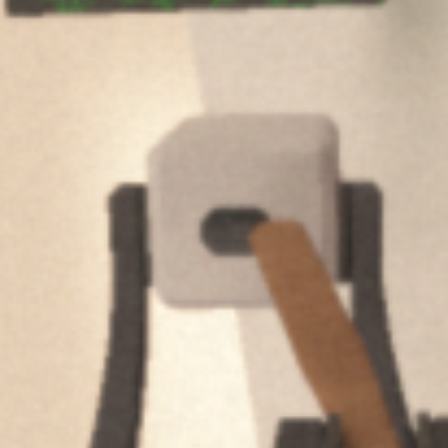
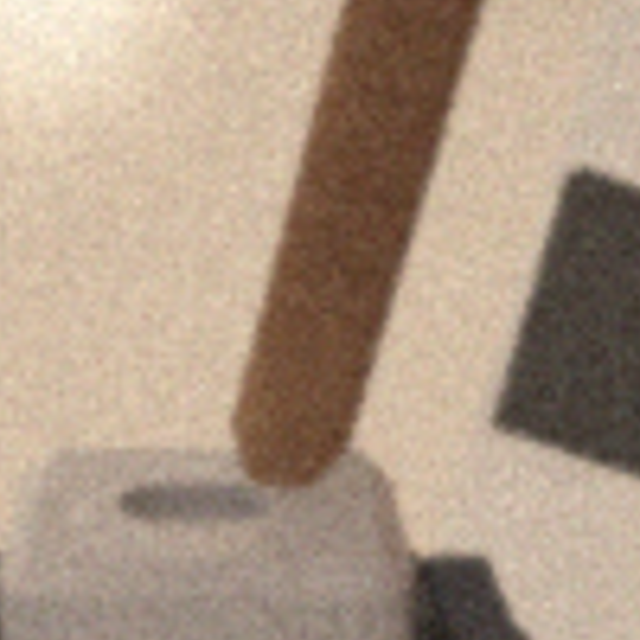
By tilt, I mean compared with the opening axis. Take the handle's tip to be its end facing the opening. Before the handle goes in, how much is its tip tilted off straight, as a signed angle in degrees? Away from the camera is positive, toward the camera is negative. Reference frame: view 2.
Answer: +11°
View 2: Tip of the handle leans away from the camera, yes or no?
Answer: Yes
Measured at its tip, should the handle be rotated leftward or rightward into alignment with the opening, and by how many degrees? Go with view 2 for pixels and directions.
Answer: Rightward, 13°
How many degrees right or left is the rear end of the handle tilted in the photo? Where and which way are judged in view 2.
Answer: 13° right.
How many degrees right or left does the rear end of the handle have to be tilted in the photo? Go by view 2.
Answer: 13° left.
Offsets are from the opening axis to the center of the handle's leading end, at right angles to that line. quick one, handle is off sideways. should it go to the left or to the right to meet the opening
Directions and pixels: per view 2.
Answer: to the left
